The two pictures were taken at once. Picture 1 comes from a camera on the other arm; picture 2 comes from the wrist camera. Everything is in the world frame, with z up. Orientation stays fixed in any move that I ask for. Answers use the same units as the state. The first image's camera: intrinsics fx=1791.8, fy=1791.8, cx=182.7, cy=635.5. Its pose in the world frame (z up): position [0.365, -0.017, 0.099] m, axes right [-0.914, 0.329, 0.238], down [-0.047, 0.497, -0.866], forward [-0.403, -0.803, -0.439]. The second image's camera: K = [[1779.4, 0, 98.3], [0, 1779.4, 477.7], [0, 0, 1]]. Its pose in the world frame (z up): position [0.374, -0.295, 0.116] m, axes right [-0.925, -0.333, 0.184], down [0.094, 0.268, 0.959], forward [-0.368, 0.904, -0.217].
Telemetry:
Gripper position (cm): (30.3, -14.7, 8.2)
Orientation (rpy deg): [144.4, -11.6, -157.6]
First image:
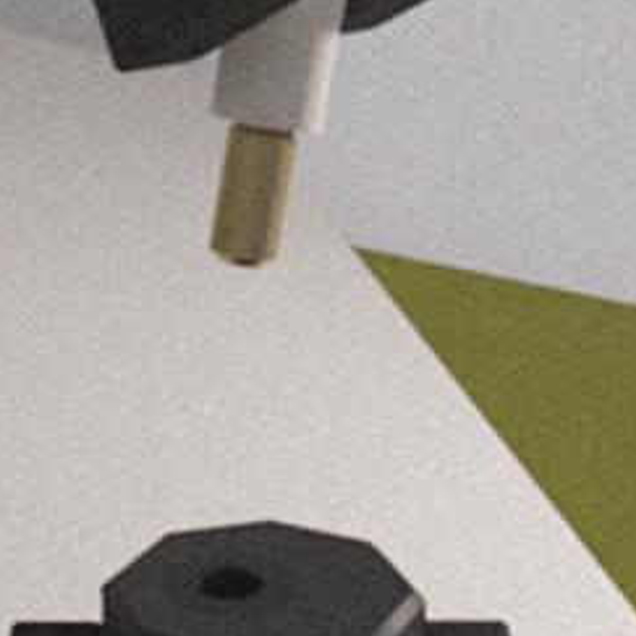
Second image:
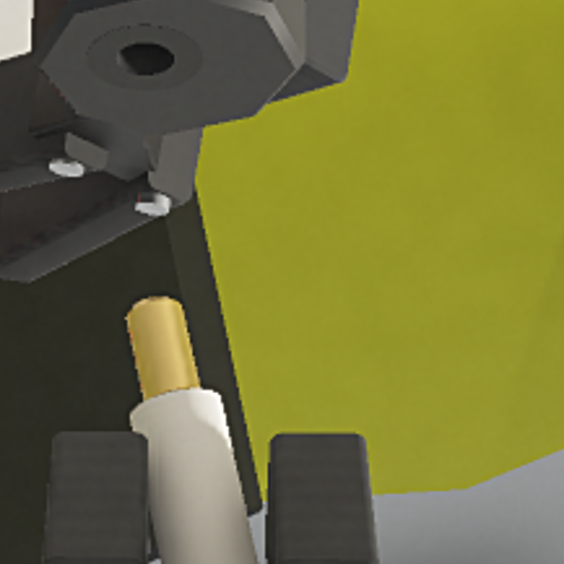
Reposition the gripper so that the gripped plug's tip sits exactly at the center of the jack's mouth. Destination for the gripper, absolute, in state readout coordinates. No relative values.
(29.7, -14.5, 5.4)
